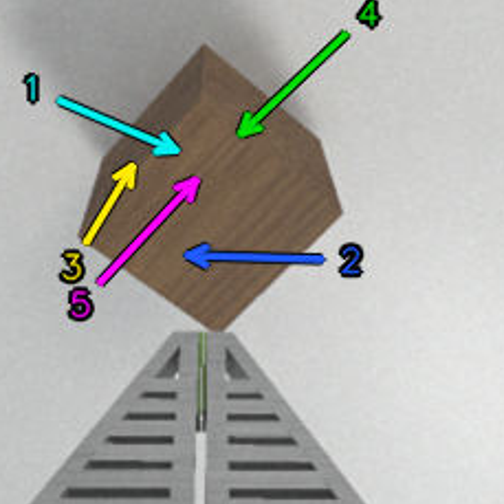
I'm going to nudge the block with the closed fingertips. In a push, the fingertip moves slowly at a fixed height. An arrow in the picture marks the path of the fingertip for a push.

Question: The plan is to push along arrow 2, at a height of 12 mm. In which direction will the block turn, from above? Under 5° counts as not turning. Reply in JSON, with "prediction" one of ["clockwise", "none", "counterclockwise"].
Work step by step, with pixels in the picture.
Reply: The push goes from (320, 259) to (188, 255).
In the picture, it goes mostly left.
The center of mass is at (210, 183). Projected to the push's height, it's at (210, 161).
The push's line passes below the center of mass.
Pushing left, below the center of mass, turns it clockwise.
Answer: {"prediction": "clockwise"}
